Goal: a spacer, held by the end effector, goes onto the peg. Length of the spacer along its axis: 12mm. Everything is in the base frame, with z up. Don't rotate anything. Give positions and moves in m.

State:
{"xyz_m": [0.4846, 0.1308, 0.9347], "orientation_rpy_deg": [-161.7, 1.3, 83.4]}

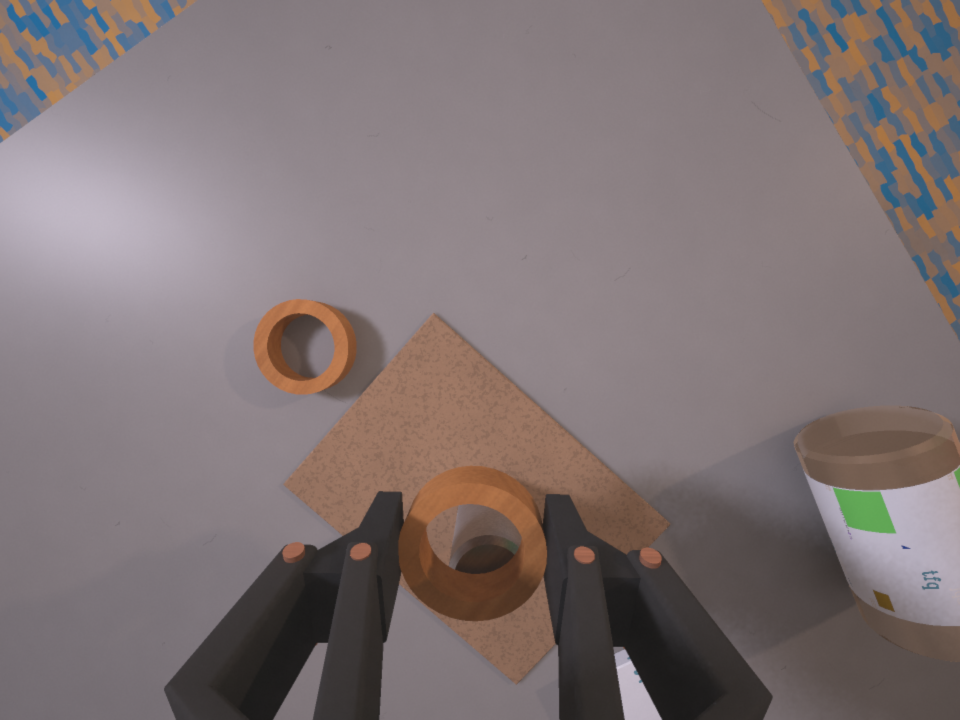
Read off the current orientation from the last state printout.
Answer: [-161.7, 1.3, 83.4]
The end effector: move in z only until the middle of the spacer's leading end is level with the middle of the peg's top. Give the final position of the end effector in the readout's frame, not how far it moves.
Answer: [0.4846, 0.1308, 0.9316]
